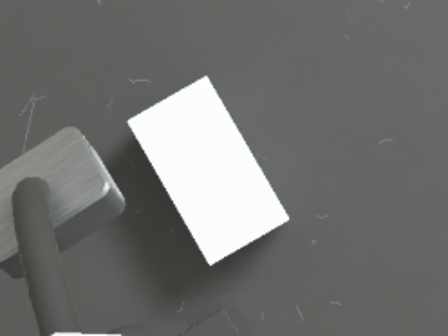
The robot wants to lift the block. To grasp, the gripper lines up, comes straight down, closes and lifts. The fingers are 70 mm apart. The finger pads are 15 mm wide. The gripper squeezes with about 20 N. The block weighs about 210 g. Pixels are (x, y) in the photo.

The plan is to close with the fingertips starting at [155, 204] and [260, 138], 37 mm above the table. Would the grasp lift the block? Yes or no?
Yes
